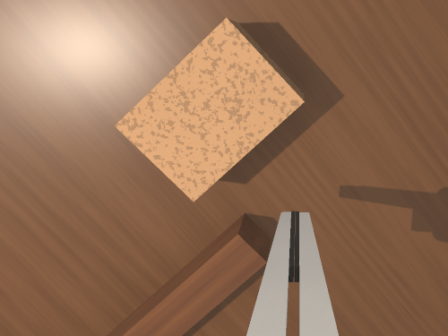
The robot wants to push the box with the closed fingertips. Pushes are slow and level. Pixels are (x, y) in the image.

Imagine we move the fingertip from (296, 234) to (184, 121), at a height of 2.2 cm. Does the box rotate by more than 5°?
Yes
